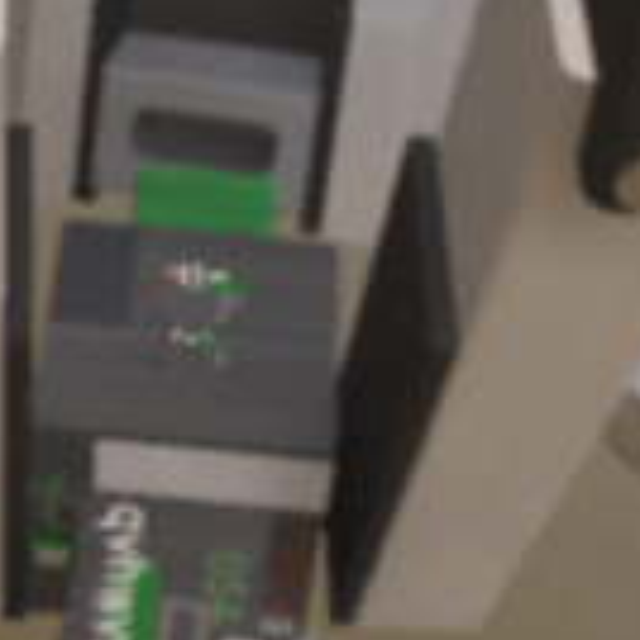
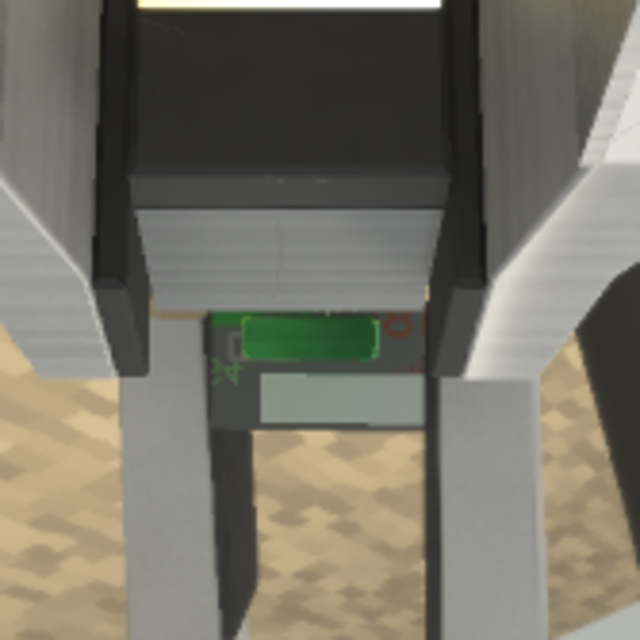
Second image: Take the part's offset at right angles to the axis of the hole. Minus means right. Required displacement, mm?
2 mm
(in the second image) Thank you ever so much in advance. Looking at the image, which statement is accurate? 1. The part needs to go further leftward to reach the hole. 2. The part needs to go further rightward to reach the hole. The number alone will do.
1
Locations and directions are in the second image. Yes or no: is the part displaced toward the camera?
Yes
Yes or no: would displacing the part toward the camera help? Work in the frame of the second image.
No
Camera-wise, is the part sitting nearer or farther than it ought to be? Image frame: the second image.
nearer
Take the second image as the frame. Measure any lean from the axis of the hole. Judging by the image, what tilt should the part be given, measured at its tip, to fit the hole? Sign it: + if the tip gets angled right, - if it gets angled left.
3°
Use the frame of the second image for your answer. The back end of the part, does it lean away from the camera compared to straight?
Yes
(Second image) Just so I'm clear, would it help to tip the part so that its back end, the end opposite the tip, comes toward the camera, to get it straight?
Yes
